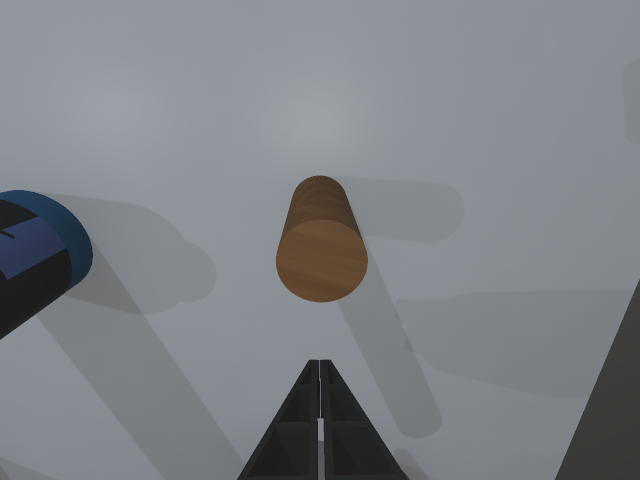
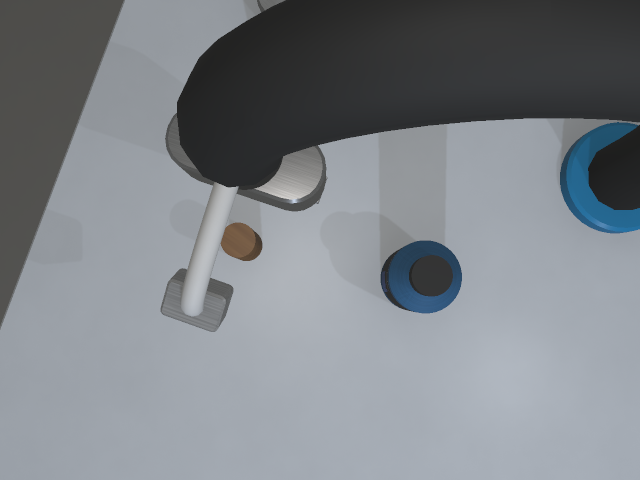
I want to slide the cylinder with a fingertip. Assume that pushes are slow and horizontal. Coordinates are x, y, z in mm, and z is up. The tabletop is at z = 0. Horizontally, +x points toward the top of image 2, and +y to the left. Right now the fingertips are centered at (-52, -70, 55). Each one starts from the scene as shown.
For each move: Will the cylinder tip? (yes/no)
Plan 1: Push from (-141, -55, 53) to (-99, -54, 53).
yes
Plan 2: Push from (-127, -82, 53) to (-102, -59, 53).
yes
